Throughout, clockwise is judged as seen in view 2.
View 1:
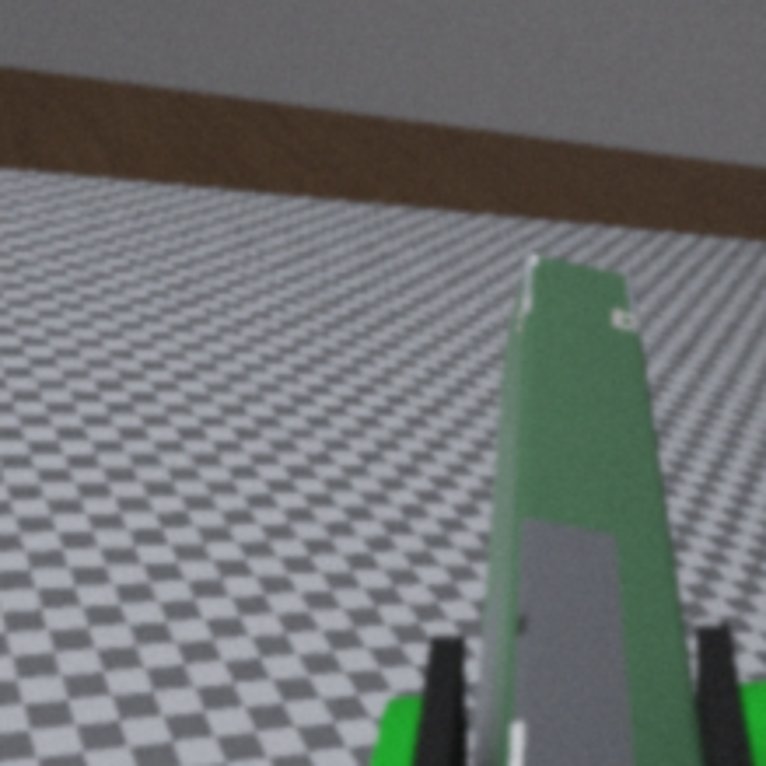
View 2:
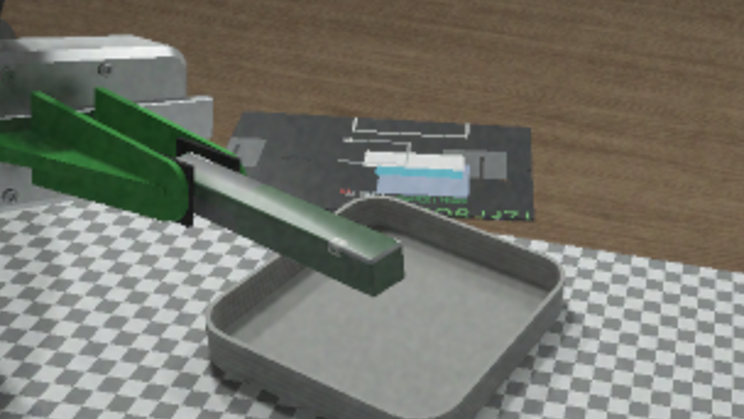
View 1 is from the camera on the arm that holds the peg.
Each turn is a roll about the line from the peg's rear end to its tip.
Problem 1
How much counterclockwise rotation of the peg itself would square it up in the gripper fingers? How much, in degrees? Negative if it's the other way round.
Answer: -15

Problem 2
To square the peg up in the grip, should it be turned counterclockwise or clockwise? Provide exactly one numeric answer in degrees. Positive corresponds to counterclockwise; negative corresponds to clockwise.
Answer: -15
